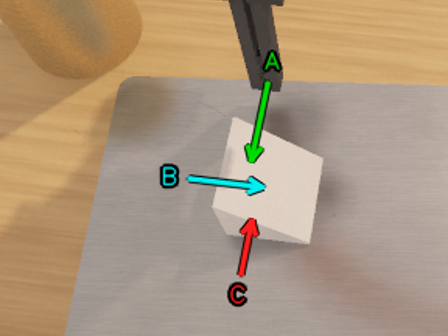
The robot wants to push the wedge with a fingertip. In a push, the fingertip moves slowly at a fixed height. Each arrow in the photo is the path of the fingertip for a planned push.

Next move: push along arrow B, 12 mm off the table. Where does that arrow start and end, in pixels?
From [189, 178] to [262, 187]

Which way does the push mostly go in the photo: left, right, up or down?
right

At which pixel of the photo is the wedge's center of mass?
[261, 185]

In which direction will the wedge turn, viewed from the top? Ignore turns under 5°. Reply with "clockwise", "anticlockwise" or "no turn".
no turn
